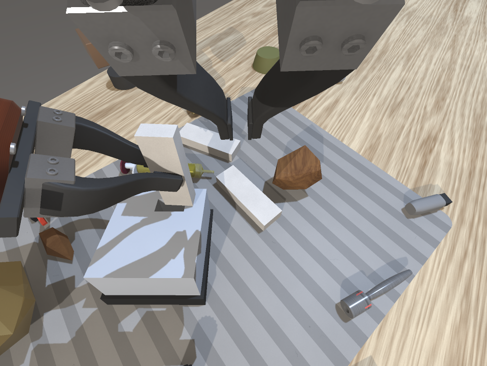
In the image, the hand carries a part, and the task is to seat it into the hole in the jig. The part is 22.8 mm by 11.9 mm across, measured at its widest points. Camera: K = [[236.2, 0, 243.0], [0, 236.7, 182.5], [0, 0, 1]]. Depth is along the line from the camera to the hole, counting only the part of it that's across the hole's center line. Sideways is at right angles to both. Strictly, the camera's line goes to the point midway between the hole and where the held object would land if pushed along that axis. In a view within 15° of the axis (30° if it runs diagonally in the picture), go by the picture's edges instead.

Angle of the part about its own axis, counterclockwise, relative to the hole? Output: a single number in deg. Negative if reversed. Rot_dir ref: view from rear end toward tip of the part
-3
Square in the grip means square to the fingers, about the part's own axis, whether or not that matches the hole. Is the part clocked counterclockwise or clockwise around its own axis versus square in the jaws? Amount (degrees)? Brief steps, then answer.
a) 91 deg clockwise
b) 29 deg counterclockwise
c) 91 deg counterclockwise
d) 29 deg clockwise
Across its tip, its midline runs from (167,198) to (194,199)
Square in the fingers, that would run from (167,204) to (193,194)
So it's rolled about 29° clockwise
=> d
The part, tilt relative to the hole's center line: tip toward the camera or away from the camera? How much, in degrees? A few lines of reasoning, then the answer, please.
Tip at (180,199)
50 mm back along its center line: (165,155)
If it were straight, that would be at (166,152)
The difference has a component of 2.7 px toward the camera
At about 0.94 px/mm, that's 2.7 / 0.94 = 2.9 mm
Its rear end leans asin(2.9 / 50) = 3° that way, so its tip points away from the camera
=> Away, 3 deg
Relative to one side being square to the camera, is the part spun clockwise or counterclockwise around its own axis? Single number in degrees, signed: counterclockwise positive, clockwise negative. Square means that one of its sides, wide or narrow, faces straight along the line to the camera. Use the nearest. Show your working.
Across its tip, its midline runs from (167,198) to (194,199)
Square to the camera, that would run from (166,204) to (194,194)
So it's rolled about 28° clockwise
=> -28
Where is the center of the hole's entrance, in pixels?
(170,205)
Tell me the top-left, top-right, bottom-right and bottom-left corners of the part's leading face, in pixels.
(168,192), (195,194), (193,206), (165,204)
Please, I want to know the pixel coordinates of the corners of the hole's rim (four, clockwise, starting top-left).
(158,198), (186,199), (183,211), (154,211)
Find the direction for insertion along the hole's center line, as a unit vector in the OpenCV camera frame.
[0.00, 0.68, 0.73]
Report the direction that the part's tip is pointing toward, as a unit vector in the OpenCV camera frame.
[0.00, 0.63, 0.77]
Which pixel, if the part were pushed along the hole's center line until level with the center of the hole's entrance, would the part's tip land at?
(181,200)
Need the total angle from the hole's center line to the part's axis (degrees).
4 deg
